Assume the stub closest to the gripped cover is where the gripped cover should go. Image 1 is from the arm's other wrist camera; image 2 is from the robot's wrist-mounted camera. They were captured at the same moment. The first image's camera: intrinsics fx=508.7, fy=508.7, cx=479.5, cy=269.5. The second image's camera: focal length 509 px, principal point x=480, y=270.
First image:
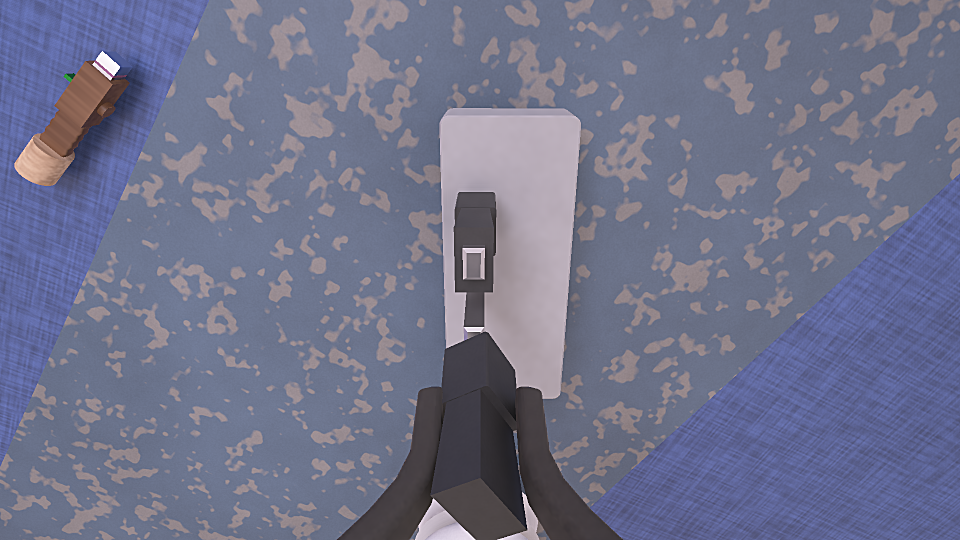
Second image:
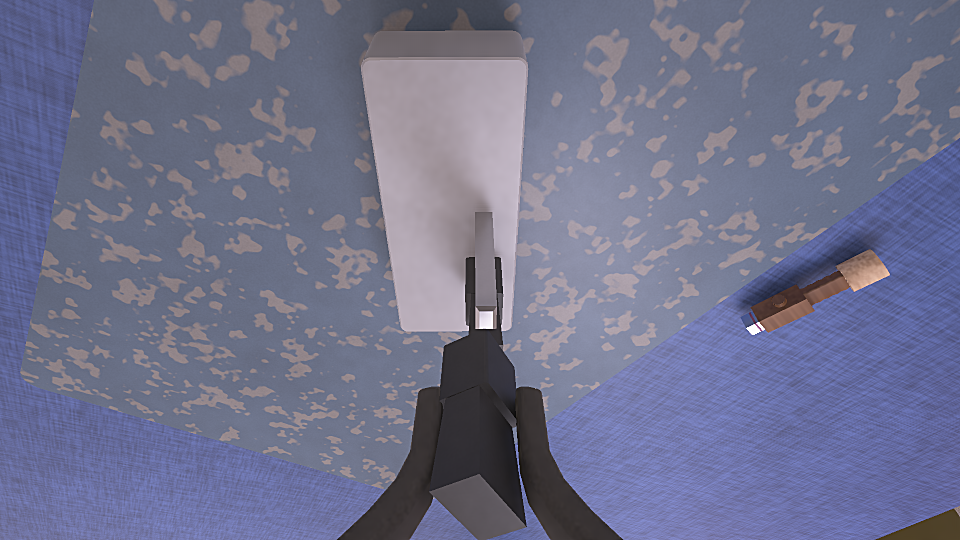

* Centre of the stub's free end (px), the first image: x=474, y=342
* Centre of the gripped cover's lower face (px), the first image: x=480, y=360
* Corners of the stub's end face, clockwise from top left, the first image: x=467, y=332, x=480, y=332, x=480, y=353, x=467, y=353
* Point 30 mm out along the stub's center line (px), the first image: x=471, y=412
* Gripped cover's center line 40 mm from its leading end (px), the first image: x=480, y=502
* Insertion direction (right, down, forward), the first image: [0.01, -0.40, 0.92]
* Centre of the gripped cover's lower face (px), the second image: x=479, y=357
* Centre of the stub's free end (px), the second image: x=486, y=320
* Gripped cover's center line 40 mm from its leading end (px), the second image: x=479, y=499
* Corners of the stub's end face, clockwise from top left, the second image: x=479, y=311, x=493, y=311, x=492, y=329, x=479, y=329
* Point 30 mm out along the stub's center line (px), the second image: x=488, y=417
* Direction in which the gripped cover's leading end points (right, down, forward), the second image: [0.00, -0.54, 0.84]
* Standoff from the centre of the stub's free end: 11.3 mm
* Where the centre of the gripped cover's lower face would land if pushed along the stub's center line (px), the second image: x=479, y=324
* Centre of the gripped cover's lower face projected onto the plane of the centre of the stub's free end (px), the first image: x=480, y=337
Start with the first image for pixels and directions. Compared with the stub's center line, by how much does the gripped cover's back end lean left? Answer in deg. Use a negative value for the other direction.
-1
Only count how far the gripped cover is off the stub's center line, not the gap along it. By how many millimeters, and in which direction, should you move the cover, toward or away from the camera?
1.7 mm away from the camera
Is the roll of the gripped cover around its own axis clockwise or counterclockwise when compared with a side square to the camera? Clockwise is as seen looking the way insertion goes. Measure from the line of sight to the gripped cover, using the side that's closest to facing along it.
Counterclockwise
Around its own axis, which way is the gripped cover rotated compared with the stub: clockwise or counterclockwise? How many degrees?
Counterclockwise, 29°
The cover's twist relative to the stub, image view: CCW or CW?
CCW
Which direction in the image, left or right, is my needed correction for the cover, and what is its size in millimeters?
Left, 1.8 mm
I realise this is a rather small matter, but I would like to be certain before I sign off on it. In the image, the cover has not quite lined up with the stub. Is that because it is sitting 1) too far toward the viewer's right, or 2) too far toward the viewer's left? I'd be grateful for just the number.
1
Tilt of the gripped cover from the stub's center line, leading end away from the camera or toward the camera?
Toward
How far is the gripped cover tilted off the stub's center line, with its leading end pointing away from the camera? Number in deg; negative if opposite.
-9
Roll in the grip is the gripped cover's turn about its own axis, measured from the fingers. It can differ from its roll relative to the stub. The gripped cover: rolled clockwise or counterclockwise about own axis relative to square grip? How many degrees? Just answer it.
Counterclockwise, 29°
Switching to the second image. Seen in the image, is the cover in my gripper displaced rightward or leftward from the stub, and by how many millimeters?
Leftward, 1.9 mm
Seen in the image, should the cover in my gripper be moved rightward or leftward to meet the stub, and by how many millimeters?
Rightward, 1.9 mm
